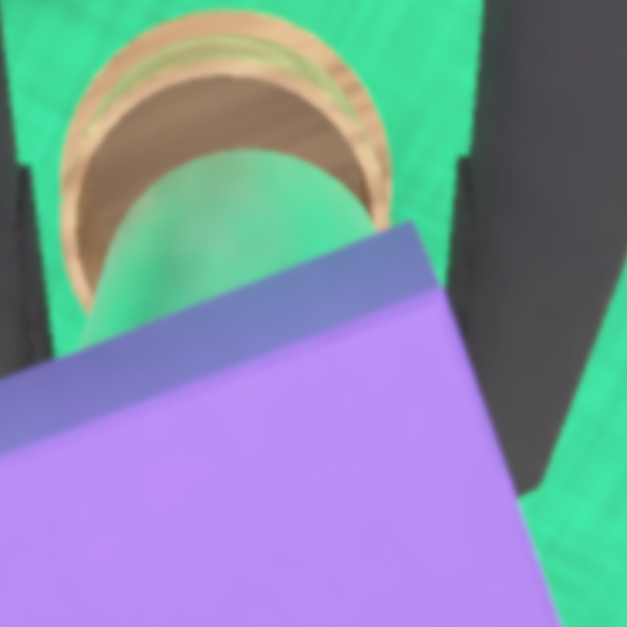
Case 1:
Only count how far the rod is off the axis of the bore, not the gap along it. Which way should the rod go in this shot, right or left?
It should go left.
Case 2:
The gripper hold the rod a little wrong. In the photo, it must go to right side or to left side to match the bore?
Left side
